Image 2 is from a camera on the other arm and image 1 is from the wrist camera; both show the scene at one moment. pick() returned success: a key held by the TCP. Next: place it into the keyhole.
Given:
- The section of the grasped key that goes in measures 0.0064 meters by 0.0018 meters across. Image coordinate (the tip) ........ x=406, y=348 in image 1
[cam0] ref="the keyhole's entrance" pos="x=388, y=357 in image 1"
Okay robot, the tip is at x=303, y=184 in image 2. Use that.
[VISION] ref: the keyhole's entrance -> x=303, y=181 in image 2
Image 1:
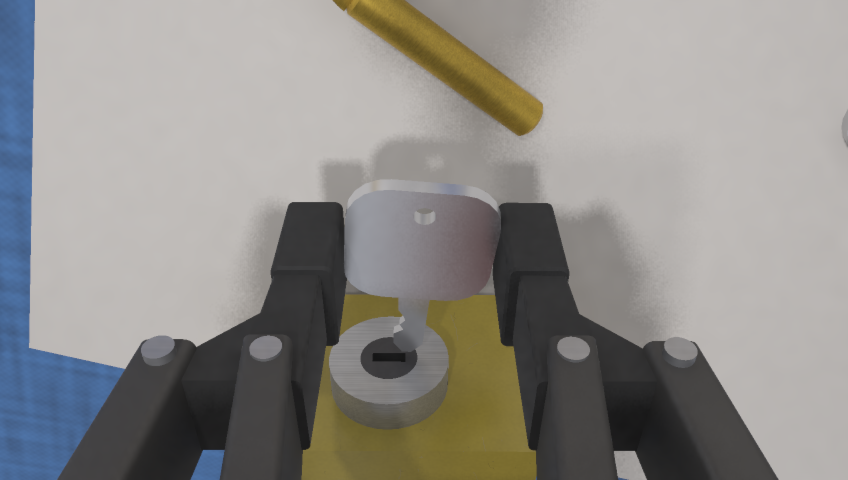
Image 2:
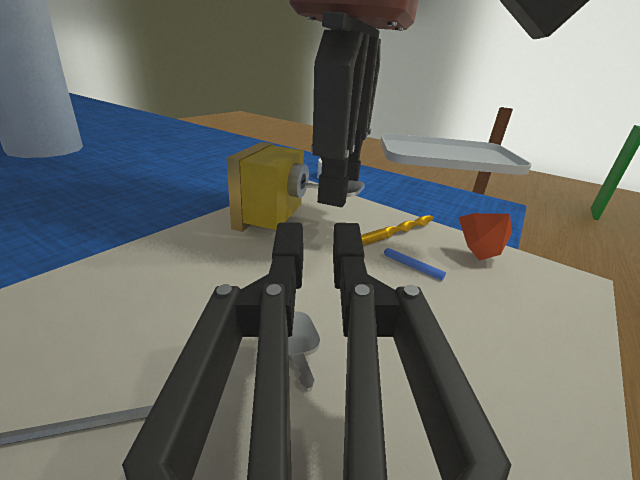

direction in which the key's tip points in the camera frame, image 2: [-0.92, -0.13, 0.38]
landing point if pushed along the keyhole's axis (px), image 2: x=301, y=184
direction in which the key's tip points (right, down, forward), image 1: [-0.10, 0.70, 0.70]
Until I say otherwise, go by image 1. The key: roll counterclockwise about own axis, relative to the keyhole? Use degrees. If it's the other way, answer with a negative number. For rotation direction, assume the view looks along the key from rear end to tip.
0.2
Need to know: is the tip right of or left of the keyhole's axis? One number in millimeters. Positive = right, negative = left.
3.8
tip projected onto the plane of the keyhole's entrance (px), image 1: x=406, y=353
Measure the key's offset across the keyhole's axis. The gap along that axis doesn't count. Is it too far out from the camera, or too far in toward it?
Too far out from the camera, 1.0 mm.
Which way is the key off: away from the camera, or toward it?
away
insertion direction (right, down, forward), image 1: [-0.01, 0.80, 0.60]
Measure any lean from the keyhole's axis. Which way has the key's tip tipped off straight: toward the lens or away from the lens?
Away from the lens, by 8.3°.
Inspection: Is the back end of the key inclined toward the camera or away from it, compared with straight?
The back end is inclined 8.3° toward the camera.
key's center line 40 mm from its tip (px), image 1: x=424, y=214
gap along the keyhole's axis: 1.7 mm
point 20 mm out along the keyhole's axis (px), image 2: x=327, y=186
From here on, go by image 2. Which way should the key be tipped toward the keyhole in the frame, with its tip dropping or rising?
rising
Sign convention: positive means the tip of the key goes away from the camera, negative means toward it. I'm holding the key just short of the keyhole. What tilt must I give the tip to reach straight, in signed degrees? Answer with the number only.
-7.8
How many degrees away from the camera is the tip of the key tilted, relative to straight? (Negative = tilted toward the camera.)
7.8°
